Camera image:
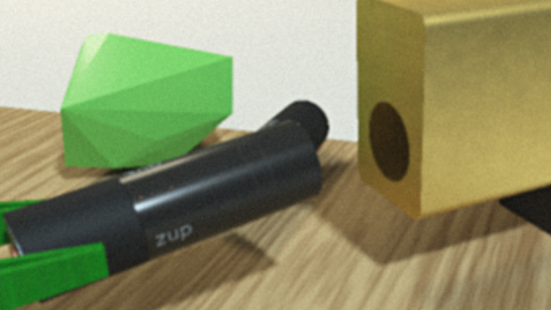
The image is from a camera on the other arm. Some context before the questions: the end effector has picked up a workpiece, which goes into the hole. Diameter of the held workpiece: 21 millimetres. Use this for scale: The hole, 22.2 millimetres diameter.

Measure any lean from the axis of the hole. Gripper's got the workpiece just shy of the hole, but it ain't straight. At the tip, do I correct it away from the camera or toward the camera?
Toward

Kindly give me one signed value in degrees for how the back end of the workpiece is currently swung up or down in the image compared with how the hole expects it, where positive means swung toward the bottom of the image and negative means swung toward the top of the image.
+7.2°

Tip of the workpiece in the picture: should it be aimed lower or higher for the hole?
lower

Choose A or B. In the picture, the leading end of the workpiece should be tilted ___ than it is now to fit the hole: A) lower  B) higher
A
